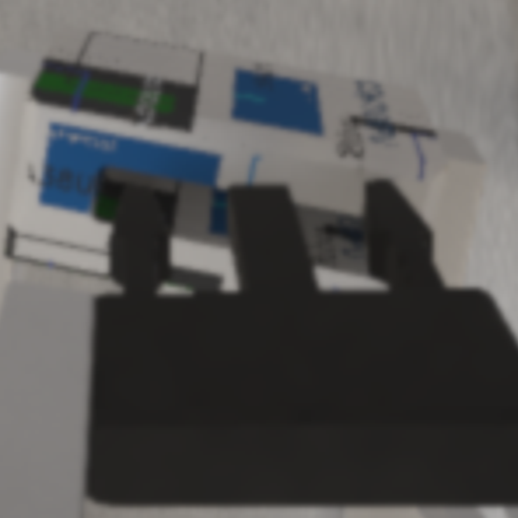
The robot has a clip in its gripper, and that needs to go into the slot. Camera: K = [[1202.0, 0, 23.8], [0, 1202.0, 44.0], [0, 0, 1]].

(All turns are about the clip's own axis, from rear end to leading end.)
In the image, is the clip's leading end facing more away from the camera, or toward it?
away
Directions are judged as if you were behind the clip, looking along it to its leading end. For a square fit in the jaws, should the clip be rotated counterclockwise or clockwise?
clockwise
